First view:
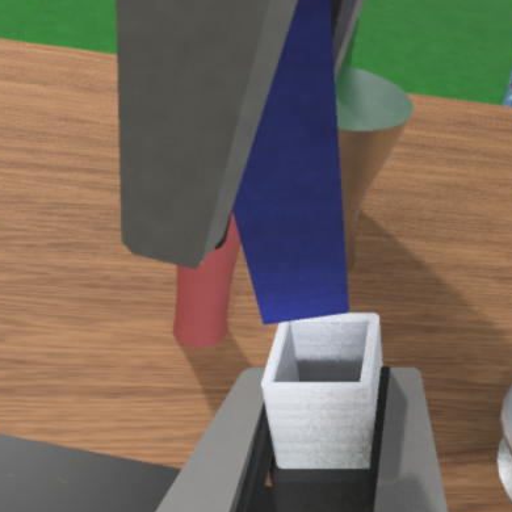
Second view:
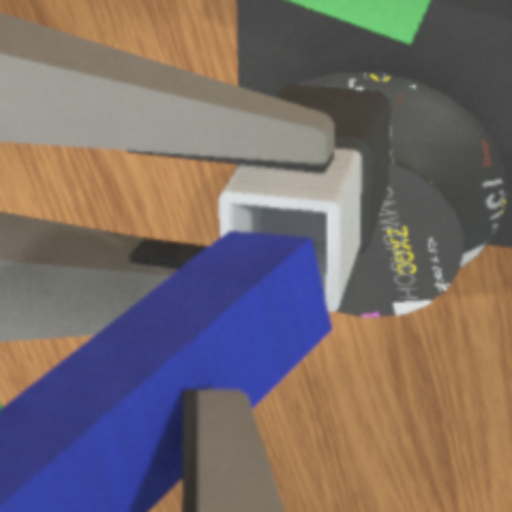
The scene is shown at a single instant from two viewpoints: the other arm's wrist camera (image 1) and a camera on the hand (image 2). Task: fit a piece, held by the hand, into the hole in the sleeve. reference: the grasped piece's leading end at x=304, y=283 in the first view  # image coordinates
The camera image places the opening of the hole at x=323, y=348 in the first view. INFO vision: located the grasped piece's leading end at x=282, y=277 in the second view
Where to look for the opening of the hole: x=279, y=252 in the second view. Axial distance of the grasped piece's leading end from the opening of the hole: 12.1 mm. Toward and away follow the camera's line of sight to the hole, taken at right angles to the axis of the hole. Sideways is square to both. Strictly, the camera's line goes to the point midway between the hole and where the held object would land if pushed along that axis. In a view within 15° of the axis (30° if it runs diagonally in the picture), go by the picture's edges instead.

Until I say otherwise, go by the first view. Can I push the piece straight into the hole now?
Not yet. Tilt the piece's back end 21° further from the camera, pivoting on its tip. Twist it 12° clockwise, as seen from its back end. Move the piece 2 mm to the right and 4 mm nearer to the camera. Then push it straight in.
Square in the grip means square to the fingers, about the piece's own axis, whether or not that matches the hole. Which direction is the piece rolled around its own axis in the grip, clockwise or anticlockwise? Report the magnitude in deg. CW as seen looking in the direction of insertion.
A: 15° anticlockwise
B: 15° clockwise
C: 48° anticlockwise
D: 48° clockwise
A
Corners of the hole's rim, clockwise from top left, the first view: x=290, y=320, x=369, y=320, x=359, y=380, x=273, y=380
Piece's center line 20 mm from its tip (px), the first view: x=293, y=216
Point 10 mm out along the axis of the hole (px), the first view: x=317, y=305
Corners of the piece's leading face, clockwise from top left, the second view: x=235, y=232, x=311, y=238, x=330, y=323, x=255, y=312
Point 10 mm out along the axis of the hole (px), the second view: x=263, y=284
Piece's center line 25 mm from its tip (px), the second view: x=171, y=374
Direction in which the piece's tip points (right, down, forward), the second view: [0.58, -0.34, 0.74]
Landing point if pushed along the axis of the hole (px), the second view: x=299, y=238
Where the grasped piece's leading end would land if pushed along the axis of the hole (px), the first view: x=311, y=335
